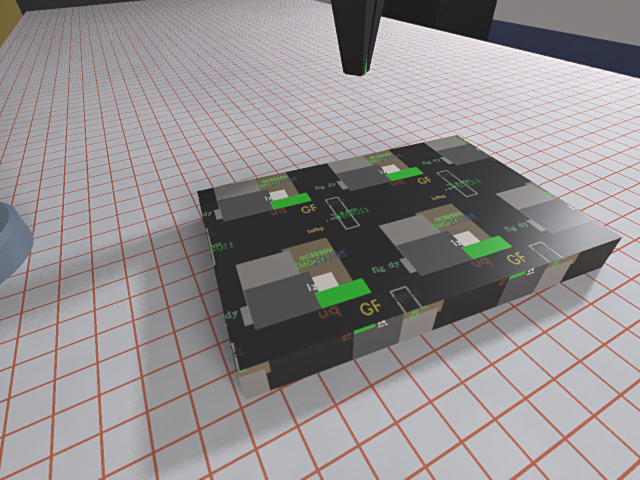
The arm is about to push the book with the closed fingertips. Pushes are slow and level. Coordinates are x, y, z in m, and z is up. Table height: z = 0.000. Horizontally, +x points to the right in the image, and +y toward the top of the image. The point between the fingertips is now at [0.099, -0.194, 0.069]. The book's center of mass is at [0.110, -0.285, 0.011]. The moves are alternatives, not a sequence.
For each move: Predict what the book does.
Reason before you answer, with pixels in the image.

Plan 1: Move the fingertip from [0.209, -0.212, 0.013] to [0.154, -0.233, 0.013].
Center of mass: [384, 226]
Path: [507, 158] to [437, 175]
Looking along the push, its line passes 0.033 m right of the center of mass.
Pushing on the right turns it counterclockwise.
Answer: It slides, and turns counterclockwise by about 10° (seen from above).

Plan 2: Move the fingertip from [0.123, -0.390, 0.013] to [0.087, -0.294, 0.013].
Center of mass: [384, 226]
Path: [461, 404] to [344, 233]
Looking along the push, its line passes 0.025 m left of the center of mass.
Pushing on the left turns it clockwise.
Answer: It slides, and turns clockwise by about 25° (seen from above).

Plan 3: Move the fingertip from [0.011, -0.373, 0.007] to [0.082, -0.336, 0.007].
Center of mass: [384, 226]
Path: [168, 375] to [339, 300]
Looking along the push, its line passes 0.033 m right of the center of mass.
Pushing on the right turns it counterclockwise.
Answer: It slides, and turns counterclockwise by about 10° (seen from above).
